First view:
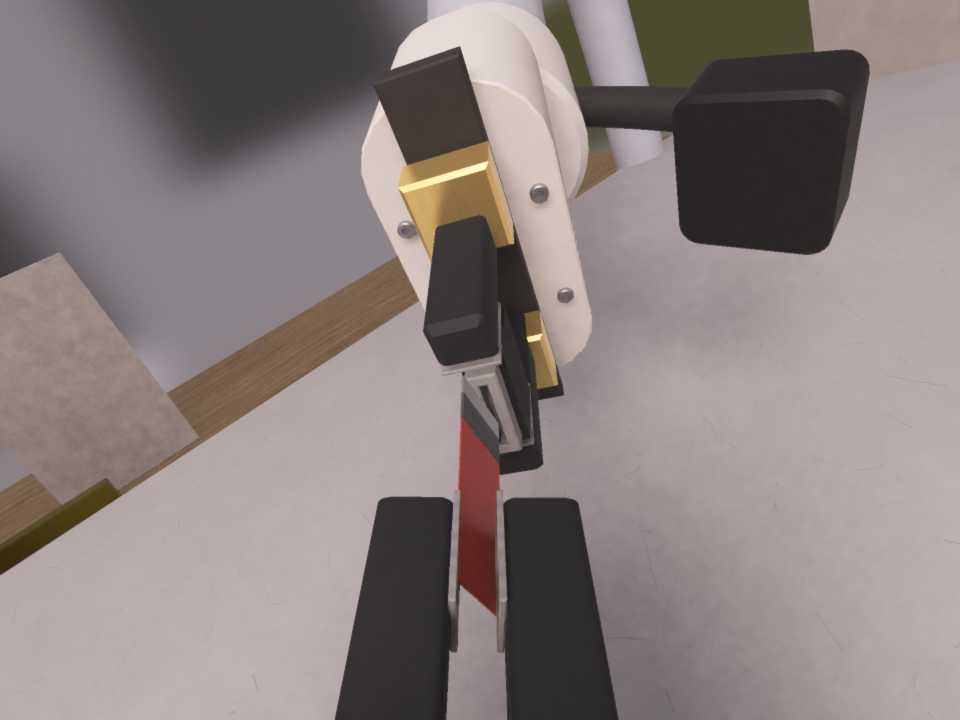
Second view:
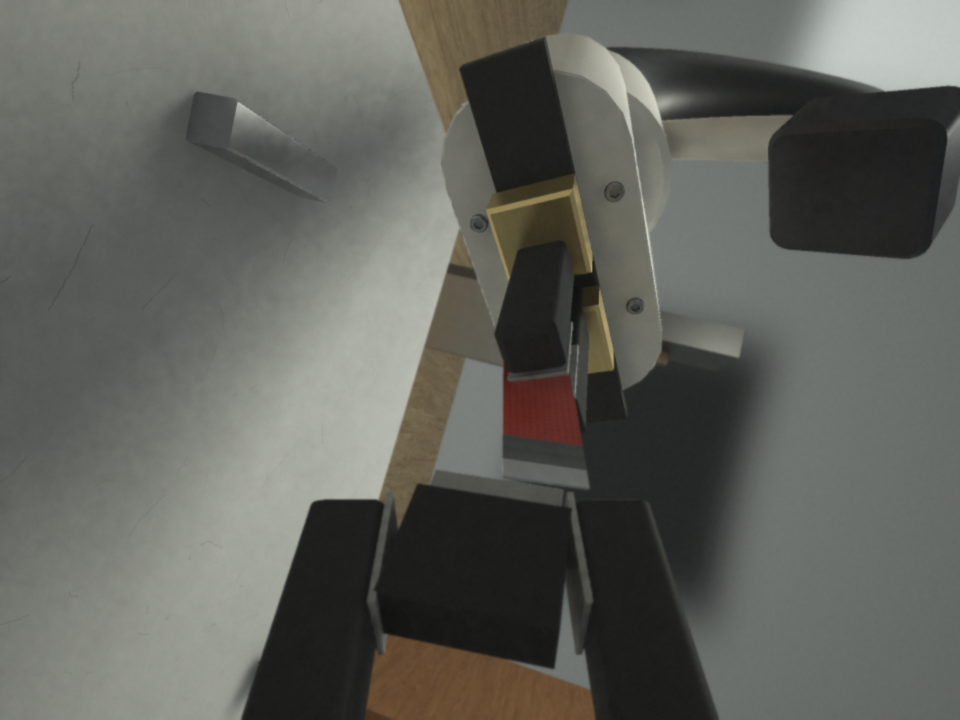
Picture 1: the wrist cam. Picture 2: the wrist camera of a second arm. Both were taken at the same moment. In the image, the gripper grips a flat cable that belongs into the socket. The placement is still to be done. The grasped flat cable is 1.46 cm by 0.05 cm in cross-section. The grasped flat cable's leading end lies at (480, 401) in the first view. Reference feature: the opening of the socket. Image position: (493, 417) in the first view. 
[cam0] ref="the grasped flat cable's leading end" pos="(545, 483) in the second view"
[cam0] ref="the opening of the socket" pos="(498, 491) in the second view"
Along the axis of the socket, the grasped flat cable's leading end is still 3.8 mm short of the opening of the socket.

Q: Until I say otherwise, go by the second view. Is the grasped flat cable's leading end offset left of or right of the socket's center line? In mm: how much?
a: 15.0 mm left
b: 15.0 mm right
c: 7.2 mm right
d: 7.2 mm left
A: c
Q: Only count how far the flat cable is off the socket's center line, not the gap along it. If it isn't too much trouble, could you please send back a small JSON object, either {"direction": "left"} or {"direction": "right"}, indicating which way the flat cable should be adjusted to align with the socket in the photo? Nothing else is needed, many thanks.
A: {"direction": "left"}
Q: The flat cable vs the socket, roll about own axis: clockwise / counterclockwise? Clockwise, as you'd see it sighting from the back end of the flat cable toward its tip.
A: Counterclockwise
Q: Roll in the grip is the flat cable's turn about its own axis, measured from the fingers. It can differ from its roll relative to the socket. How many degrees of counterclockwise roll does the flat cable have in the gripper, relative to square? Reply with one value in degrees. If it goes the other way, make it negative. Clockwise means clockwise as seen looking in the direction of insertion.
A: 26.9
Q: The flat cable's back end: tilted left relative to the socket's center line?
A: Yes
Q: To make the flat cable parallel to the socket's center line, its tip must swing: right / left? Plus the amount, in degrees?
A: 9.9° left
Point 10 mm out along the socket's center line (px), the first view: (491, 451)
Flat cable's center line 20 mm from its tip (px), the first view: (480, 490)
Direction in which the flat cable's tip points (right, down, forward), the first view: [0.00, -0.68, 0.74]
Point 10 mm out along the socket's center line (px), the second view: (508, 449)
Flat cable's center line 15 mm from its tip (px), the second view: (541, 422)
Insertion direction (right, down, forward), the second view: [-0.21, 0.55, -0.81]
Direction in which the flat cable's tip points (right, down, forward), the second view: [-0.04, 0.57, -0.82]
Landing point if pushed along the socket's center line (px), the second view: (543, 500)
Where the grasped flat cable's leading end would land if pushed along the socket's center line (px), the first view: (482, 389)
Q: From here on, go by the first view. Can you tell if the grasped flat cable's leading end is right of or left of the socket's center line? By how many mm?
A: 2.8 mm left
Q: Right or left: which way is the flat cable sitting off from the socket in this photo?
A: left
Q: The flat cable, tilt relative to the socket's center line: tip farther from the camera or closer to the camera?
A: Closer
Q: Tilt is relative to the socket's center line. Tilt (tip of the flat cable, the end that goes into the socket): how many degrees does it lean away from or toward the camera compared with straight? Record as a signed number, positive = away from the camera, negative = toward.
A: -8.9°
